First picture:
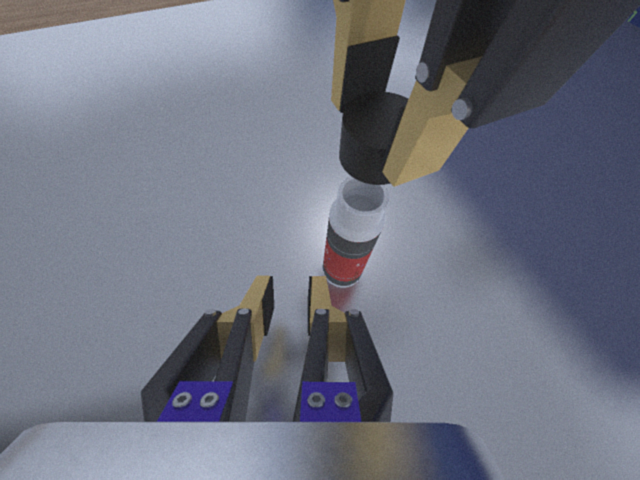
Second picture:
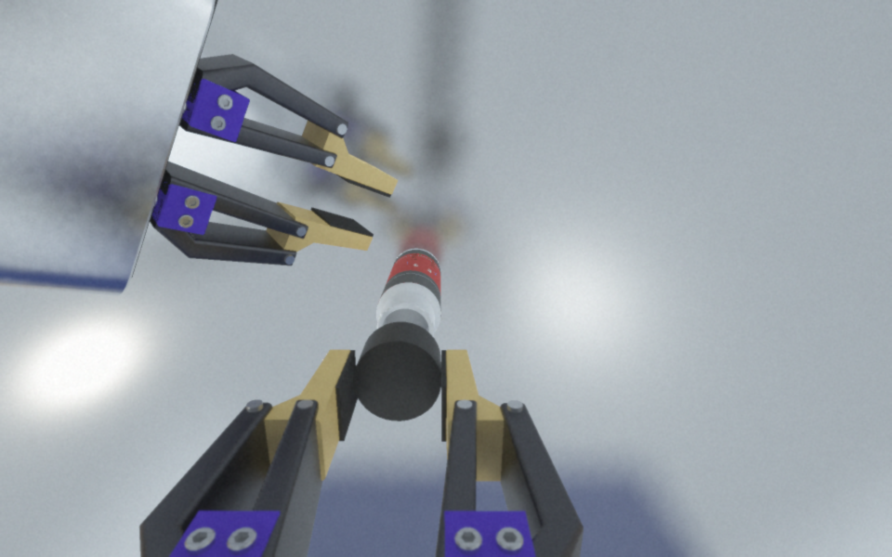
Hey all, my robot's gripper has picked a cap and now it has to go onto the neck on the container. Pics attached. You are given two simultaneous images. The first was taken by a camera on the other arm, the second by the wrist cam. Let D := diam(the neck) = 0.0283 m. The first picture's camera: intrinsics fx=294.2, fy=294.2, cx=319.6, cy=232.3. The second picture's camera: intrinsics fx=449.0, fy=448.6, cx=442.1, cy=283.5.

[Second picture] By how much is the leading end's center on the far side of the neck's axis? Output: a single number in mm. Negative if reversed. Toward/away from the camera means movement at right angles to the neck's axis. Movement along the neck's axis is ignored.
1
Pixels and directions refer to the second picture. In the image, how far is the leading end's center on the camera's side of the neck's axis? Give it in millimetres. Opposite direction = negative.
-1
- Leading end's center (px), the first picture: (375, 156)
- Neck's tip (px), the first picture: (363, 193)
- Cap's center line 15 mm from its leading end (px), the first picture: (381, 131)
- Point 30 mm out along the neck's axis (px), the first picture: (374, 154)
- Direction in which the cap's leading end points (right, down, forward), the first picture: [-0.01, 0.48, 0.88]
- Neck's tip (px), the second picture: (405, 330)
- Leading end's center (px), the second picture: (401, 358)
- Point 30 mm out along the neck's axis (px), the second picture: (400, 358)
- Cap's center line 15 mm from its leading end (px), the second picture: (398, 374)
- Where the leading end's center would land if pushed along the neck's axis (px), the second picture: (406, 332)
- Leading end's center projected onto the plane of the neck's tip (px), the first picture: (364, 192)
